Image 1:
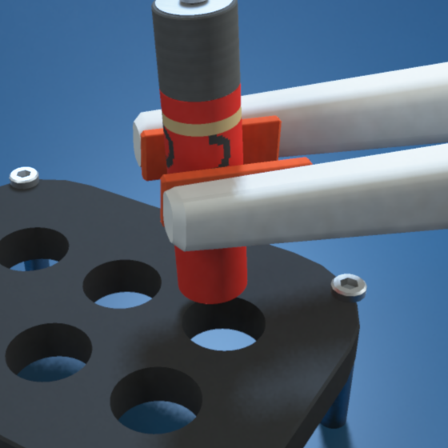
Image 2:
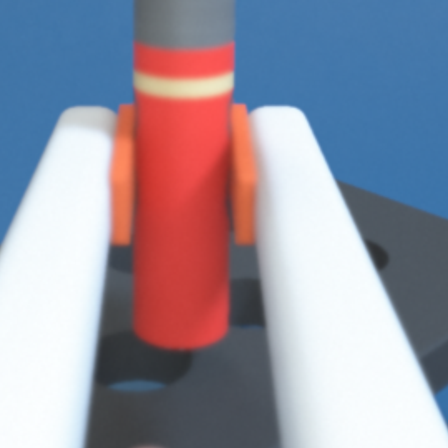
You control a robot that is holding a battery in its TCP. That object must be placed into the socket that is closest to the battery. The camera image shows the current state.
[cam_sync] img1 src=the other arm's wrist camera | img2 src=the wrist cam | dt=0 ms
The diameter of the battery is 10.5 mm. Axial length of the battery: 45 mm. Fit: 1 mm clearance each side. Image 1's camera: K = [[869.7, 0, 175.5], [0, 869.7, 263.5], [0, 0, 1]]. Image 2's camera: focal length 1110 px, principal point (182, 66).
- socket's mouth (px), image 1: (223, 322)
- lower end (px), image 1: (212, 283)
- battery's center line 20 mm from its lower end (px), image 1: (205, 170)
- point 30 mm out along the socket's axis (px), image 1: (226, 145)
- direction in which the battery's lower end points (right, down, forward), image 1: [0.08, 0.79, 0.60]
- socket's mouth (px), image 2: (136, 359)
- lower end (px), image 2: (180, 328)
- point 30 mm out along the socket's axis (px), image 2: (134, 106)
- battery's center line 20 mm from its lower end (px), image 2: (182, 157)
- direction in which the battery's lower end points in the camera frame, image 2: [-0.01, 0.97, 0.24]
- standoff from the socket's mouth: 3.7 mm
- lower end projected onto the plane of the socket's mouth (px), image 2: (180, 357)
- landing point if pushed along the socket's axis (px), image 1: (212, 302)
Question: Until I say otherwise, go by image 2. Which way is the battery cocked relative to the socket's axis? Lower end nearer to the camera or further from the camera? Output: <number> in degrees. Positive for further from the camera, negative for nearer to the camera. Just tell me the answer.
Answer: -3
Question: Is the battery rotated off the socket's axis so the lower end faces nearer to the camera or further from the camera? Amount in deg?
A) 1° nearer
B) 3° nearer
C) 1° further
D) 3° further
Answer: B
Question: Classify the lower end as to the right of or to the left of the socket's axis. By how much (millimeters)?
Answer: 4.9 mm right
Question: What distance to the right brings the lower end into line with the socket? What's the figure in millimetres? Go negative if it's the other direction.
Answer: -4.9
